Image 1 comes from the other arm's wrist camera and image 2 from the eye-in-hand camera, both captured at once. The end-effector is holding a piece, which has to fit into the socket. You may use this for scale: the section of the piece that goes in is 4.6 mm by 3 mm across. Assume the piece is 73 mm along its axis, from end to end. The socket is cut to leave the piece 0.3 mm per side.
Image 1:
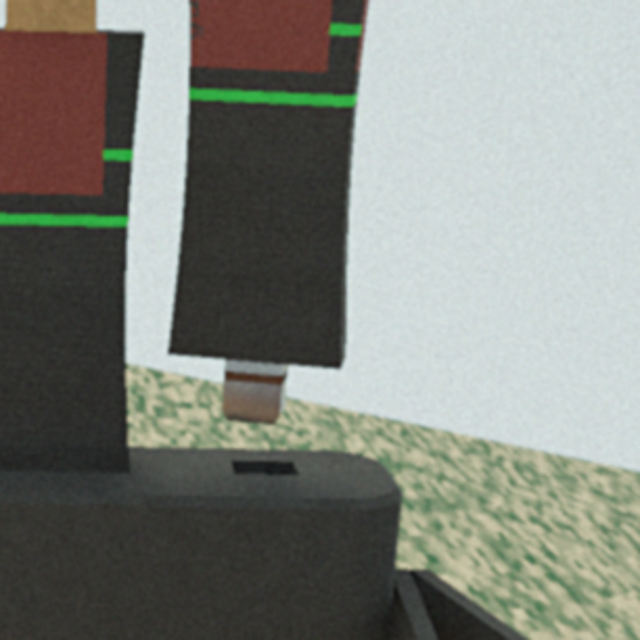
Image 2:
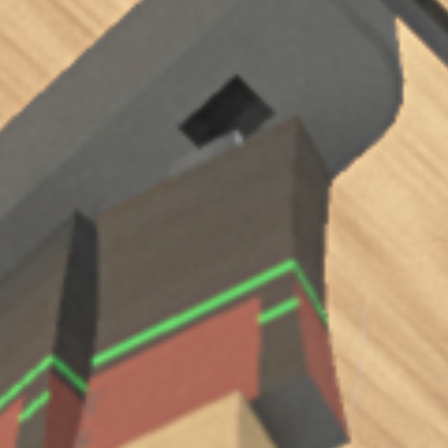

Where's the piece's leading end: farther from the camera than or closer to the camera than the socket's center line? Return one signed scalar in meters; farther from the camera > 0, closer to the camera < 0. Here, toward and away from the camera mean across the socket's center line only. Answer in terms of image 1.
-0.0005
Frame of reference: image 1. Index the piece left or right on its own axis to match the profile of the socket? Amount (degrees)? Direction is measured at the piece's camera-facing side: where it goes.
right, 14.9°
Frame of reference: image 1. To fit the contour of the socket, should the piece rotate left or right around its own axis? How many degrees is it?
right, 14.9°
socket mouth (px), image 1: x=264, y=467
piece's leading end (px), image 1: x=253, y=418
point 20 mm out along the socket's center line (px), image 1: x=280, y=218
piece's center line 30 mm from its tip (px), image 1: x=278, y=22
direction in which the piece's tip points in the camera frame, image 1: [-0.02, 0.94, 0.34]
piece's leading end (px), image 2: x=215, y=161
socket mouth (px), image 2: x=226, y=120
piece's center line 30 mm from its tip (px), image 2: x=209, y=387
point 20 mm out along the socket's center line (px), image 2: x=223, y=253
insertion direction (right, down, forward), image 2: [-0.02, -0.49, 0.87]
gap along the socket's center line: 0.0042 m
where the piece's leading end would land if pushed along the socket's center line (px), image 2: x=216, y=136
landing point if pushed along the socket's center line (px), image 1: x=250, y=468
